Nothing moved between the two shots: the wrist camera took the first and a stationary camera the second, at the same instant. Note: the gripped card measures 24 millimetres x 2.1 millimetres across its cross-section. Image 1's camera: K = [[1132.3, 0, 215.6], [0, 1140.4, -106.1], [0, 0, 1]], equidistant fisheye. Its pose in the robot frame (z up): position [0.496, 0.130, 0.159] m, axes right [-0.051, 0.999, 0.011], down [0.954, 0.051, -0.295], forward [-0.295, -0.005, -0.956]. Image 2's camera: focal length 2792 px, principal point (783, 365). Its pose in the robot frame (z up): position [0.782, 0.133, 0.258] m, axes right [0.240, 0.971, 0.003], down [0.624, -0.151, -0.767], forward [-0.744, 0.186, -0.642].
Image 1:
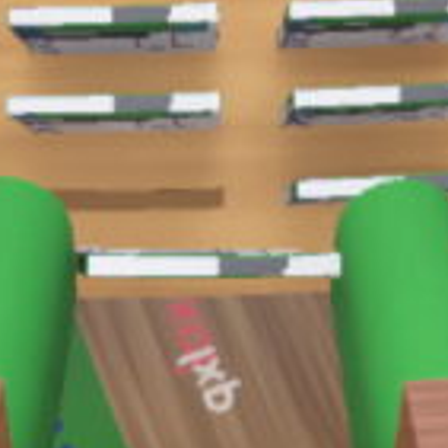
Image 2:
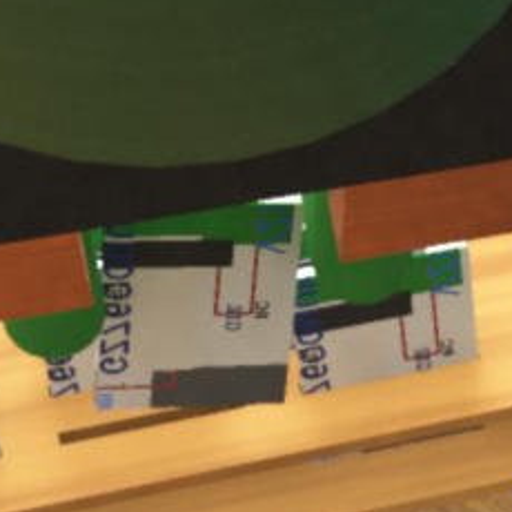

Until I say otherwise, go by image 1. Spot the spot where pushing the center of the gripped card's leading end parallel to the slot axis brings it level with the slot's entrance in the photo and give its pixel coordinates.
(166, 257)

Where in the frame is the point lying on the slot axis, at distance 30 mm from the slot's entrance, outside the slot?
(106, 191)

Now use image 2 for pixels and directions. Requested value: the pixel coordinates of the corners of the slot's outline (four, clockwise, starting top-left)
(57, 433), (243, 394), (246, 407), (60, 445)

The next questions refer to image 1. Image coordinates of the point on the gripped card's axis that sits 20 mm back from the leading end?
(194, 263)

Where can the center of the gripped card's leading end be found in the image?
(164, 258)

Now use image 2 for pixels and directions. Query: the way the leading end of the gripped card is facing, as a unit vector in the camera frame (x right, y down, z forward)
[-0.18, 0.79, 0.59]

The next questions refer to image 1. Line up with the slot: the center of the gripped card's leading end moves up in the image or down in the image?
up

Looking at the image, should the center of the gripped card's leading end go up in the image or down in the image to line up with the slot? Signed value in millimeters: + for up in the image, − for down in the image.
7

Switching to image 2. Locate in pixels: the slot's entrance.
(152, 419)

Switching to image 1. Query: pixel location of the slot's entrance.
(126, 200)

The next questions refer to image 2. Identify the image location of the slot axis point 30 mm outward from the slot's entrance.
(118, 239)

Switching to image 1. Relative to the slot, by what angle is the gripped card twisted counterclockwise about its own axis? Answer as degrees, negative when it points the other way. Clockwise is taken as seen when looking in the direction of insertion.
-2.0

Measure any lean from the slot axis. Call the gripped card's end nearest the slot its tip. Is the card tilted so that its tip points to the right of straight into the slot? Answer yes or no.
no

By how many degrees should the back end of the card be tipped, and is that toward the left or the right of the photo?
10.8°, toward the left.

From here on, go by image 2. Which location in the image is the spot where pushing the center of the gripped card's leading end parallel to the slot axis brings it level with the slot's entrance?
(198, 447)

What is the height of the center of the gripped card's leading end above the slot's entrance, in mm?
8

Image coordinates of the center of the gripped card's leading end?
(190, 402)
